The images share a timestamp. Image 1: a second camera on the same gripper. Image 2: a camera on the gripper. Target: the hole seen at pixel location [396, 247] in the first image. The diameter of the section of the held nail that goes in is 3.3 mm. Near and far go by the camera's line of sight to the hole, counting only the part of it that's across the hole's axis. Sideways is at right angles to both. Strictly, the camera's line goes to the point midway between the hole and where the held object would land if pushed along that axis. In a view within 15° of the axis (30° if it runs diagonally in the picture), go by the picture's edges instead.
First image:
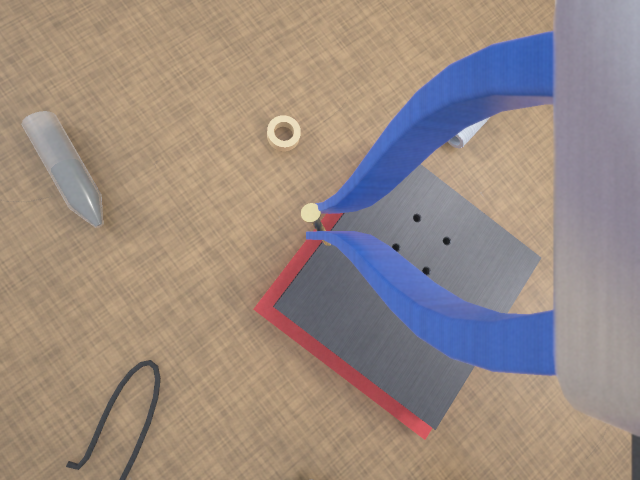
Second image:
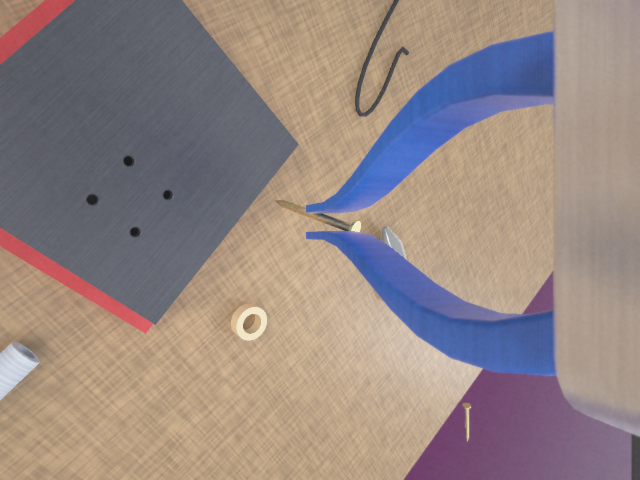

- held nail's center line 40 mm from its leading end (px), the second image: (354, 229)
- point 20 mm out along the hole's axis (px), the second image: (186, 198)

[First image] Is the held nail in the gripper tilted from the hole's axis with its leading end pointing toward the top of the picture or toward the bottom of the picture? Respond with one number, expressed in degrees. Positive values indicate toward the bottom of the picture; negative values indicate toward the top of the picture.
17

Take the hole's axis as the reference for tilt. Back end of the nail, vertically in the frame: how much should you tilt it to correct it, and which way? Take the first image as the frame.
17°, down
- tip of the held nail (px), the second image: (275, 200)
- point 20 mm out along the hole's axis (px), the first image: (409, 242)
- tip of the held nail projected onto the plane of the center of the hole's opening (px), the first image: (322, 250)
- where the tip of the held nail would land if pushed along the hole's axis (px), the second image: (251, 196)
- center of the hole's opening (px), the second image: (168, 195)

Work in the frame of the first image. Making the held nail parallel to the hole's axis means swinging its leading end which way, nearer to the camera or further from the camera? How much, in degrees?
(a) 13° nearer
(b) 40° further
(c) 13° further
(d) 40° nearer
a

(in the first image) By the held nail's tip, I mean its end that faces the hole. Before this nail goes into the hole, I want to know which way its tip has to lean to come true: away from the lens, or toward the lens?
Toward the lens

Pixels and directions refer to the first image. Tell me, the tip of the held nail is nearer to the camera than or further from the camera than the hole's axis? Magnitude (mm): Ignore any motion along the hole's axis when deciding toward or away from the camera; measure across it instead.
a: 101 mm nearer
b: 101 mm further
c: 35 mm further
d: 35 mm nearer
d

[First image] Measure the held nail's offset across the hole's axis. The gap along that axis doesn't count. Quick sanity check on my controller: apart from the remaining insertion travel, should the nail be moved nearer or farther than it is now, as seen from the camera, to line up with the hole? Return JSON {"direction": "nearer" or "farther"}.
{"direction": "farther"}
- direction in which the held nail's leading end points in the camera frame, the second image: [-0.80, -0.32, 0.51]
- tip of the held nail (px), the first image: (329, 245)
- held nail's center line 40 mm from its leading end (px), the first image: (311, 213)
